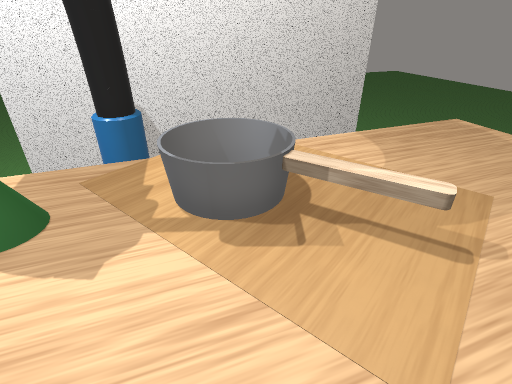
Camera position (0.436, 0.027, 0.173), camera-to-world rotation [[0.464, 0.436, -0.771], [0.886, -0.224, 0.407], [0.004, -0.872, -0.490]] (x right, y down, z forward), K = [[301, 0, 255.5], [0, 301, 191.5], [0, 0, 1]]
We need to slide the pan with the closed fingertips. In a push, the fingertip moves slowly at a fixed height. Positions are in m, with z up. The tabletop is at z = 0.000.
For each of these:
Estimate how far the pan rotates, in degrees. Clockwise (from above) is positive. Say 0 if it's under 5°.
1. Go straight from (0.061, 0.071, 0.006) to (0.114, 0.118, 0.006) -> 0
